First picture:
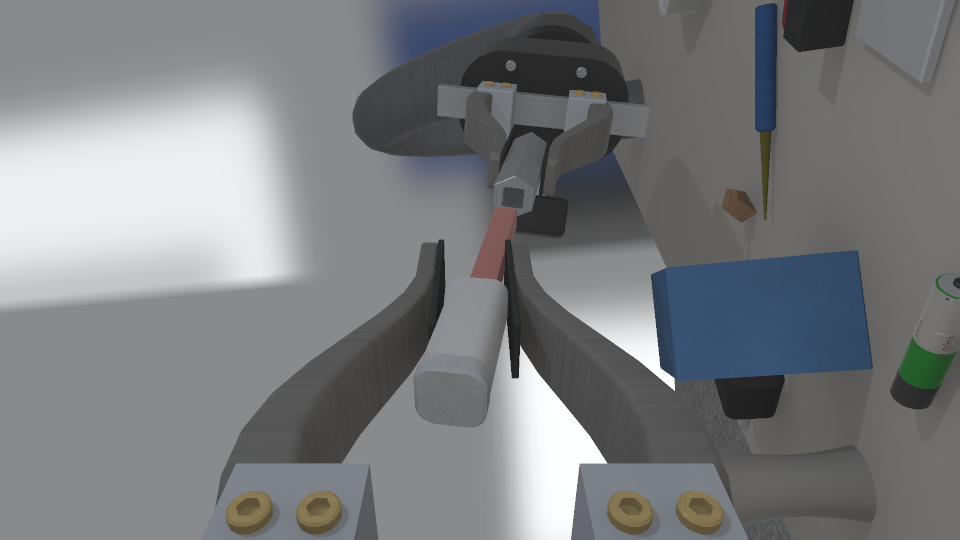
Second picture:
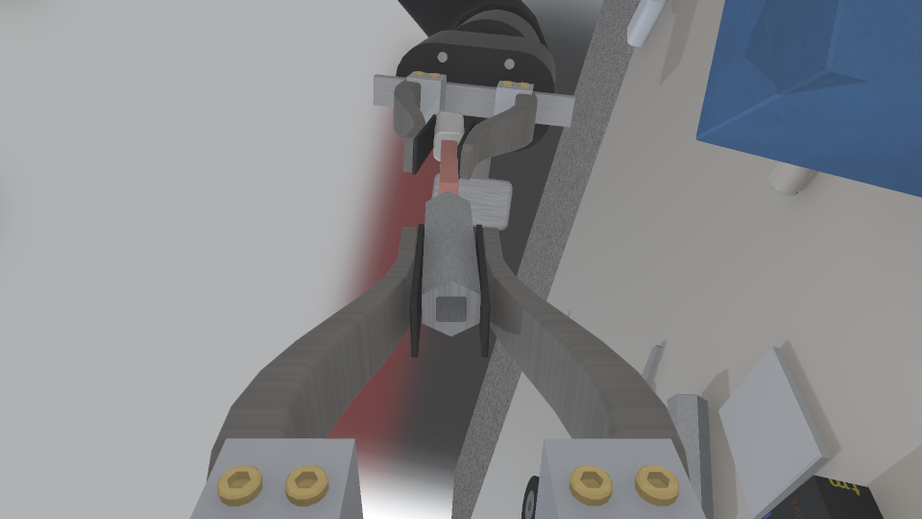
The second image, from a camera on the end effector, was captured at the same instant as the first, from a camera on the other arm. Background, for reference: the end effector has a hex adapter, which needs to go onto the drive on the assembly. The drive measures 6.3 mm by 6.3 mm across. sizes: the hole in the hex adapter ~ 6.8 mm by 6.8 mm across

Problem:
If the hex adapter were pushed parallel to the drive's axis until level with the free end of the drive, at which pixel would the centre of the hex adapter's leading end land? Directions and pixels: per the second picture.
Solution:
(448, 186)

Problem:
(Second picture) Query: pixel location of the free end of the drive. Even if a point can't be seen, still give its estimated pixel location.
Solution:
(448, 192)

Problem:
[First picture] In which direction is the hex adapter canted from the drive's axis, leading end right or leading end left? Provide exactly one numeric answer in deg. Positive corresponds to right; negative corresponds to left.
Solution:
-1

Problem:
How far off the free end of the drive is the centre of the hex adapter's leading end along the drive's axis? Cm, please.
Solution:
2.15 cm

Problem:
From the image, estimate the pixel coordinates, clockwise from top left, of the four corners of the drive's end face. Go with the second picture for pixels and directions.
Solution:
(440, 184), (457, 185), (456, 200), (439, 199)

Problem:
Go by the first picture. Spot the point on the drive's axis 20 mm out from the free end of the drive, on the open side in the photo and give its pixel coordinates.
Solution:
(513, 193)

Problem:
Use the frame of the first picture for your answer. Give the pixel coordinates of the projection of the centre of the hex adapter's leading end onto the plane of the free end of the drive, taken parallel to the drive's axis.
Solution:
(504, 224)

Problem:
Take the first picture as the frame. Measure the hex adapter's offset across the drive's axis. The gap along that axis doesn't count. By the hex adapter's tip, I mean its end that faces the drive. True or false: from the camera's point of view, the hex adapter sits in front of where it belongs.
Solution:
False

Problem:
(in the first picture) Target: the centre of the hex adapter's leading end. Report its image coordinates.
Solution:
(513, 197)

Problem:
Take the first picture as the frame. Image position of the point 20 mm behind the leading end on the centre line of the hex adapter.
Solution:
(520, 176)

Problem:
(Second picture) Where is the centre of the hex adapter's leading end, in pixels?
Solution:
(447, 213)

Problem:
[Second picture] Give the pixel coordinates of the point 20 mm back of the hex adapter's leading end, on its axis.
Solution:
(449, 245)

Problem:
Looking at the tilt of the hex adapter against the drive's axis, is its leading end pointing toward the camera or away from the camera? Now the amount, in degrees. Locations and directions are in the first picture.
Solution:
1 degree away

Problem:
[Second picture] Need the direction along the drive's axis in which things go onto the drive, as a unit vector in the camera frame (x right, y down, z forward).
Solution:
[-0.01, -0.49, 0.87]

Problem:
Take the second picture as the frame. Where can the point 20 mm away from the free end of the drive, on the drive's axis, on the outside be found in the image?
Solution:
(448, 217)

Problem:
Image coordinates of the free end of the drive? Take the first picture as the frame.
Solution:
(505, 217)
